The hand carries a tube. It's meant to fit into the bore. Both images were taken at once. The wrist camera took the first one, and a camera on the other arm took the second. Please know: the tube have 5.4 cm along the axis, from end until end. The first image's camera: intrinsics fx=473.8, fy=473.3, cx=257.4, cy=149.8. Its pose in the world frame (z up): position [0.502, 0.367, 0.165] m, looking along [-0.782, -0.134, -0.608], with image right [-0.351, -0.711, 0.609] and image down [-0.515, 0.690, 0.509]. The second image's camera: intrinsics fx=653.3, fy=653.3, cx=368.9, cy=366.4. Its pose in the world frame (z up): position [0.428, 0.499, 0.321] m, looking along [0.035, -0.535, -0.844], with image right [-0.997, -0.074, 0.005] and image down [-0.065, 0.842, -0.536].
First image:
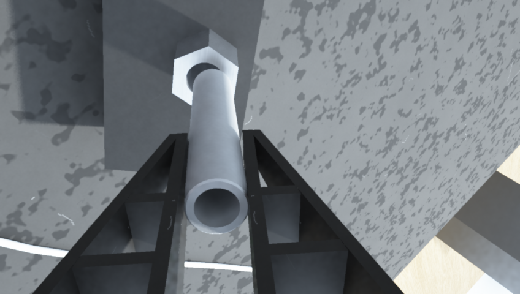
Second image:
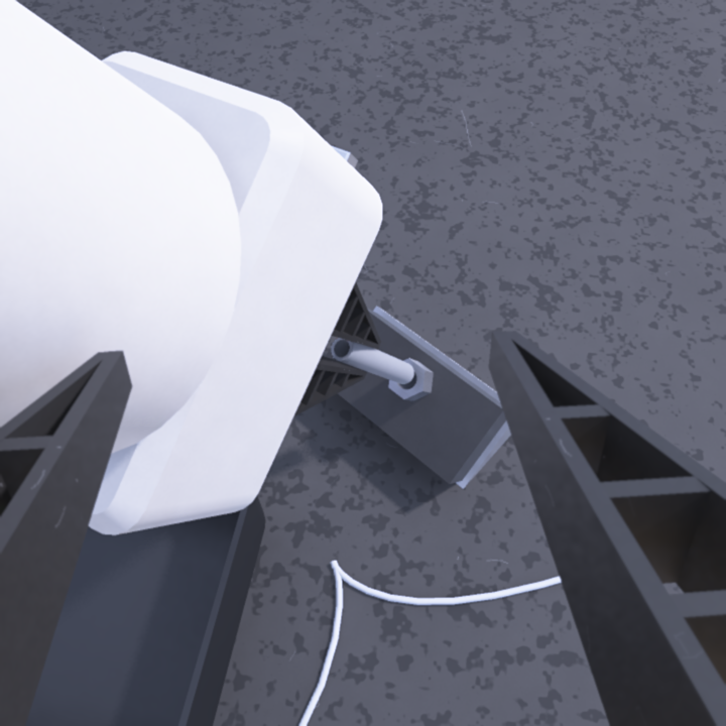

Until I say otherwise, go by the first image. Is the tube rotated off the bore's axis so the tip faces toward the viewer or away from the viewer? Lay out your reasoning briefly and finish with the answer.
If it were straight, the tube would be seen about 26° from end-on
It's seen about 18° from end-on
Its tail end leans 26 - 18 = 8° toward the viewer, so its tip points away from the viewer
Answer: Away

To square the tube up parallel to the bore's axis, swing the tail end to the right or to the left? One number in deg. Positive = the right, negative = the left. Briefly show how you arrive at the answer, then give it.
Tip at (212, 87)
50 mm back along its center line: (216, 192)
If it were straight, that would be at (209, 226)
The difference has a component of 5.0 px to the right
At about 6.48 px/mm, that's 5.0 / 6.48 = 0.8 mm
Its tail end leans asin(0.8 / 50) = 1° that way, so its tip points to the left
Answer: -1

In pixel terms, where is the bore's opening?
(204, 80)

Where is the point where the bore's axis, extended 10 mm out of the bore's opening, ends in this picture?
(204, 98)

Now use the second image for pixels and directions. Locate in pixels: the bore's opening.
(406, 378)

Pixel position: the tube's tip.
(404, 373)

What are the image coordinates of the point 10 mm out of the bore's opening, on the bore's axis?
(399, 377)

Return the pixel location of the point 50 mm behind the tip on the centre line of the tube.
(347, 350)

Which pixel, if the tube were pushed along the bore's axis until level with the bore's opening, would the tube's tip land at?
(407, 374)

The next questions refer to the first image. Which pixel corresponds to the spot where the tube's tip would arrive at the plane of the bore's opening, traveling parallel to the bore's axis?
(212, 78)
